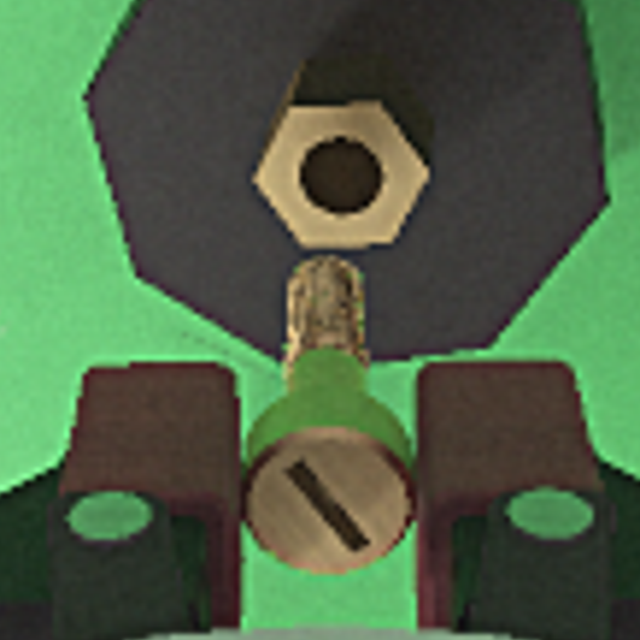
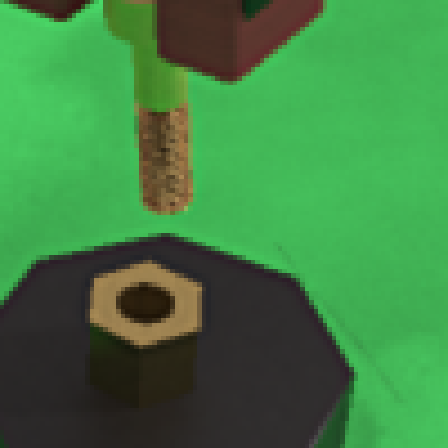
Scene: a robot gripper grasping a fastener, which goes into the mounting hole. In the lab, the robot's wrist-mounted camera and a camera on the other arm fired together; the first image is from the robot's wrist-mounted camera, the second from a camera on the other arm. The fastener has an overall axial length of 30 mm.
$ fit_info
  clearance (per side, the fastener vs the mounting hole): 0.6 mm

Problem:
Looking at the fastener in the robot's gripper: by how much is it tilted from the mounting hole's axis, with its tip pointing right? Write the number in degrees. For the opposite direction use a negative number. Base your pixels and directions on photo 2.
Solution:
5
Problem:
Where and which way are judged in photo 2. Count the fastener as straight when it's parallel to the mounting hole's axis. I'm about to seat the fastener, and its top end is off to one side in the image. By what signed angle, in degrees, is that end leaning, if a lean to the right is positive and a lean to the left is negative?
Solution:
-5°
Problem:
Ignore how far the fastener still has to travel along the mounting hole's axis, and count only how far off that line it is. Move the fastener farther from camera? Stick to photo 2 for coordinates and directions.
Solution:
No
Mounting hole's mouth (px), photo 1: (341, 176)
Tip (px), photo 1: (325, 288)
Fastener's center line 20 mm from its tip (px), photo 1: (326, 424)
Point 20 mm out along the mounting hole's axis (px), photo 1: (319, 292)
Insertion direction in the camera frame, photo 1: [0.15, -0.48, 0.86]
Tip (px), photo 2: (166, 200)
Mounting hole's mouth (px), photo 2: (145, 303)
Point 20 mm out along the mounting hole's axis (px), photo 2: (153, 172)
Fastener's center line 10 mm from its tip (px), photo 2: (163, 128)
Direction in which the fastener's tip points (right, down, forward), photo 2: [0.12, 0.76, 0.64]
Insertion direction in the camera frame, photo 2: [0.04, 0.73, 0.68]
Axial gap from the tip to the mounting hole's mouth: 14 mm
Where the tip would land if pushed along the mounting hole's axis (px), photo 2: (160, 291)
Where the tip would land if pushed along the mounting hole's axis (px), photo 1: (340, 207)
